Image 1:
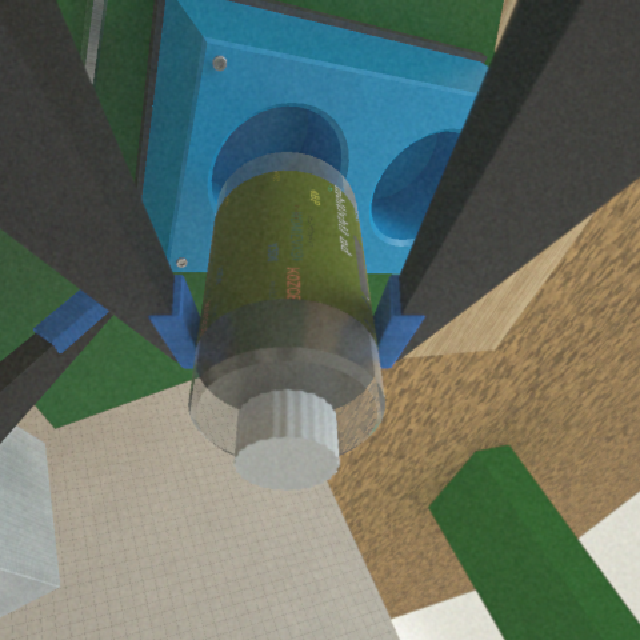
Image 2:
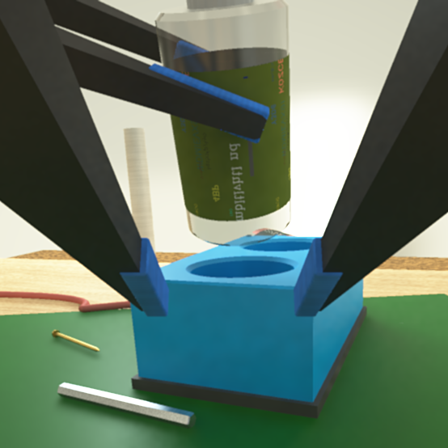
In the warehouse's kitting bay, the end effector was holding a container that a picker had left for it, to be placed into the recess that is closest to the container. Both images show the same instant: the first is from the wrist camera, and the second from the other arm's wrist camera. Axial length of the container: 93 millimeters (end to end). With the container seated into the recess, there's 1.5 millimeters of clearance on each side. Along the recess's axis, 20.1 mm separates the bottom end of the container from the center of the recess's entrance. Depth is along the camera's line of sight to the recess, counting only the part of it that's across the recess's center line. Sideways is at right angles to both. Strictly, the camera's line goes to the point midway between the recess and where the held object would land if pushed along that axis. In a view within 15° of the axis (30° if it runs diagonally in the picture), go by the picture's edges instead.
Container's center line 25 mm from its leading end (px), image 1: (286, 263)
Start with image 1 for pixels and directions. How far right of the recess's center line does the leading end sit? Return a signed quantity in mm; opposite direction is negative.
-5
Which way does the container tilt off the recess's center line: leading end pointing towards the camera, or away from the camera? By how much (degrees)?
11 degrees away
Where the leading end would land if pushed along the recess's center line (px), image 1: (266, 182)
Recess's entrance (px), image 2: (242, 265)
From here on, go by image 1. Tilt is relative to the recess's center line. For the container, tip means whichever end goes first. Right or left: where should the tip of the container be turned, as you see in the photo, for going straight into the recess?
left
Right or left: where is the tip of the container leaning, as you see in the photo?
right
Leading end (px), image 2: (239, 223)
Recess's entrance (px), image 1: (280, 178)
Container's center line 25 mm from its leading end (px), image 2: (235, 167)
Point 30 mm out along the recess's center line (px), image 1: (312, 227)
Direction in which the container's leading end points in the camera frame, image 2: [0.09, 0.80, 0.60]
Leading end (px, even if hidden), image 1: (286, 214)
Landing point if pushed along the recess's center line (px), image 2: (241, 267)
